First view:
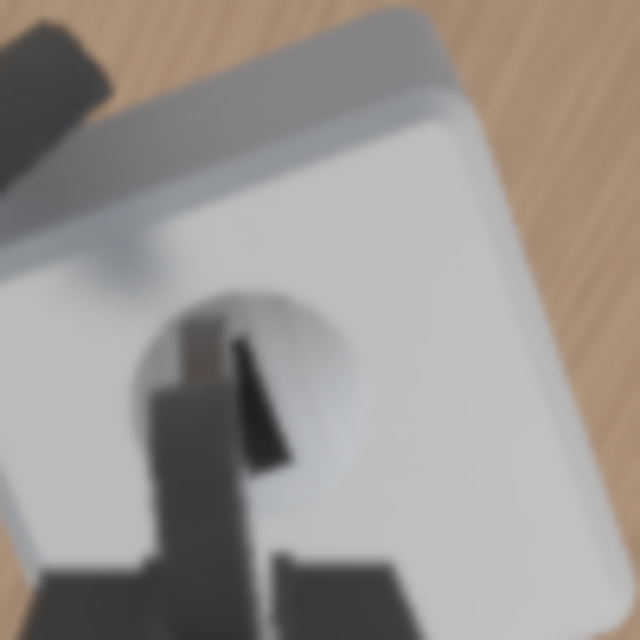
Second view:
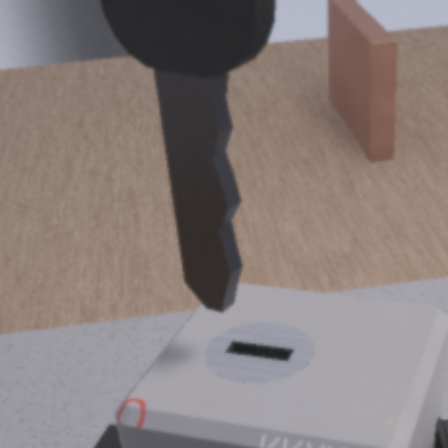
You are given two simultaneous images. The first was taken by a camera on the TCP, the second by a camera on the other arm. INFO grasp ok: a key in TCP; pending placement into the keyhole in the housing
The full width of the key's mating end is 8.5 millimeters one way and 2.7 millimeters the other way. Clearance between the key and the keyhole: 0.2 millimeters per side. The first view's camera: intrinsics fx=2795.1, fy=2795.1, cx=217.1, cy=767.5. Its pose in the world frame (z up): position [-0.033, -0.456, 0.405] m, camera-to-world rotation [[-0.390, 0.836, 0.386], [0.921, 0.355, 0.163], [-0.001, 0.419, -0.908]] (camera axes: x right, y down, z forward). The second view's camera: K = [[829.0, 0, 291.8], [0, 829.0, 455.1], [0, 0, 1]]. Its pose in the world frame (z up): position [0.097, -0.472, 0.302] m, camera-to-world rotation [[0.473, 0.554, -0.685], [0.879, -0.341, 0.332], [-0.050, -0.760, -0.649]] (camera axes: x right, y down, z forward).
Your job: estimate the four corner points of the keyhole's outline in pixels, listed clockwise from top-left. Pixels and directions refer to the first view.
(199, 350), (246, 332), (297, 463), (251, 480)
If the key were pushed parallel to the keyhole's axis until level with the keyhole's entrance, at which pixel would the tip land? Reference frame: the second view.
(225, 349)
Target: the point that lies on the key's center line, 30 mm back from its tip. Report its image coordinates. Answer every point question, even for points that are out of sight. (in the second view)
(190, 51)
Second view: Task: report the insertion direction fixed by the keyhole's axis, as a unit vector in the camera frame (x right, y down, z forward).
[0.05, 0.77, 0.64]
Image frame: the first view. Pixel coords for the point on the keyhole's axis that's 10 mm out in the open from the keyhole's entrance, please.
(252, 459)
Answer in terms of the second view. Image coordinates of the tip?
(220, 306)
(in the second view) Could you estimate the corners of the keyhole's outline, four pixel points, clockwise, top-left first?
(232, 341), (294, 349), (287, 361), (224, 352)
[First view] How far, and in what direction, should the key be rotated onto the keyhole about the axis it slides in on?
14 degrees counterclockwise
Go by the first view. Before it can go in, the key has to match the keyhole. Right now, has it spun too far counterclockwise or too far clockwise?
clockwise
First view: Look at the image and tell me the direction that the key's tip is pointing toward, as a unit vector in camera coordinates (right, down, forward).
[-0.01, -0.41, 0.91]
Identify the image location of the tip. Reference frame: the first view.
(211, 374)
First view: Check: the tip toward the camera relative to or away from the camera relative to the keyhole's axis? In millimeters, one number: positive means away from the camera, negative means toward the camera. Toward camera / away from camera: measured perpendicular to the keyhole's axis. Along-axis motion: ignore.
-4
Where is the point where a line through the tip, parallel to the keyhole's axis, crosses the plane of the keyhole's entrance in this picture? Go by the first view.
(210, 342)
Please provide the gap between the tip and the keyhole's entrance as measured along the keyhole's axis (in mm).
7 mm
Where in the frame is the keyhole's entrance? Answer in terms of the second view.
(259, 351)
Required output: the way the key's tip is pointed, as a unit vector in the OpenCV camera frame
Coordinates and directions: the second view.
[0.05, 0.77, 0.64]
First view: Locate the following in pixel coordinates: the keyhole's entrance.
(248, 407)
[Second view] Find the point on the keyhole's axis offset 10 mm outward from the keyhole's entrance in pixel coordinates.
(253, 282)
